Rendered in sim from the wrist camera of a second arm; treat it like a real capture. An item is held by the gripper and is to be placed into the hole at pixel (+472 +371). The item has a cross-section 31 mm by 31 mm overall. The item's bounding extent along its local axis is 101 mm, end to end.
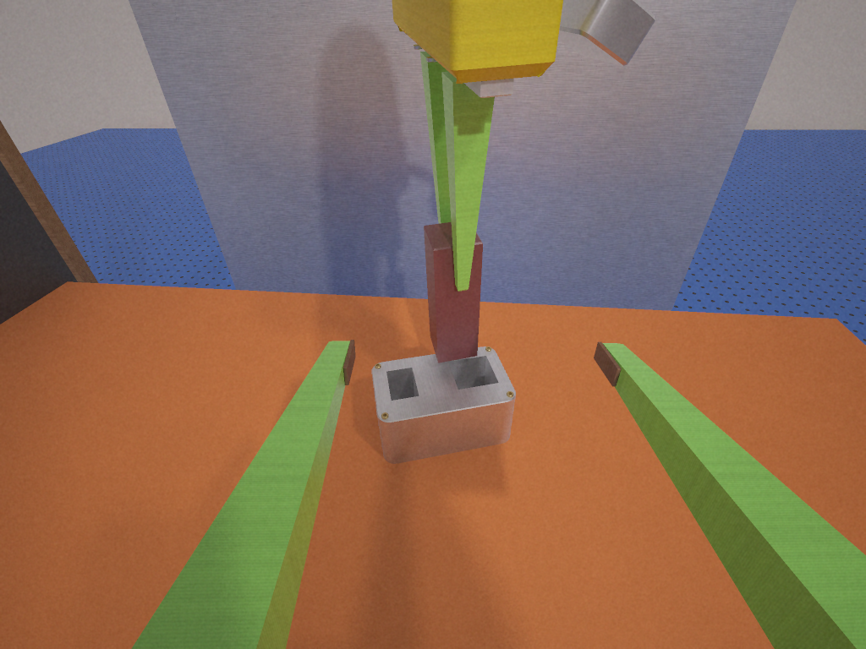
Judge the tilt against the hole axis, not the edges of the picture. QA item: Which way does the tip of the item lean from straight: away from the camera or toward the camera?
The tip leans 5° away from the camera.
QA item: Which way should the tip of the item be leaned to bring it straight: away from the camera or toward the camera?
The tip should be leaned 5° toward the camera.
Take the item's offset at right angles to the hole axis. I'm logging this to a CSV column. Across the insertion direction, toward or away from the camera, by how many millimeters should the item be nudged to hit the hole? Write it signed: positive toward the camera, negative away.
17.2
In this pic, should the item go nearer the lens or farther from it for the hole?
Nearer
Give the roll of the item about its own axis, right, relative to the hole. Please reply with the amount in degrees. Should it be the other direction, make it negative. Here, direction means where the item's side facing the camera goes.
0
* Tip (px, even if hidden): (453, 346)
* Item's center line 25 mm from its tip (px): (452, 323)
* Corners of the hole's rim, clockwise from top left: (448, 361), (486, 355), (498, 382), (458, 389)
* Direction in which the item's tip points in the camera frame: [0.04, 0.74, 0.67]
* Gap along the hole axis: 10.6 mm
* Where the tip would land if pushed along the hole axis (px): (452, 356)
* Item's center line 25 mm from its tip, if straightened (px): (453, 321)
